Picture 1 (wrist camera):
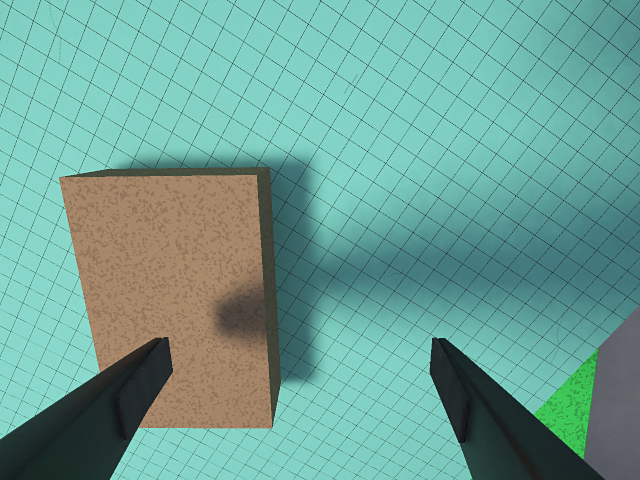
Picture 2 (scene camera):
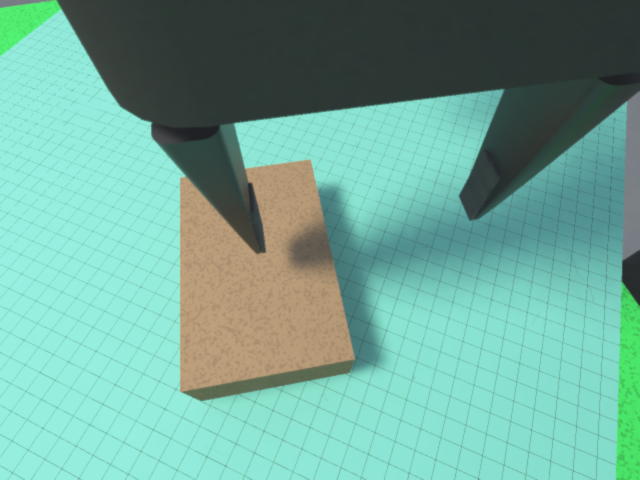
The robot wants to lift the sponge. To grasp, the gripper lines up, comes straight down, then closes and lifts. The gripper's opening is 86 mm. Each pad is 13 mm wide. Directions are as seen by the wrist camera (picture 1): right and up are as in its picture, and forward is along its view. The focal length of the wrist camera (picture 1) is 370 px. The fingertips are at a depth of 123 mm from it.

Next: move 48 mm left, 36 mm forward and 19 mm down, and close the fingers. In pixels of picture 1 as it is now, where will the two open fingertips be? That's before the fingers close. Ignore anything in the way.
(94, 372) and (293, 373)

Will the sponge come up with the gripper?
Yes.
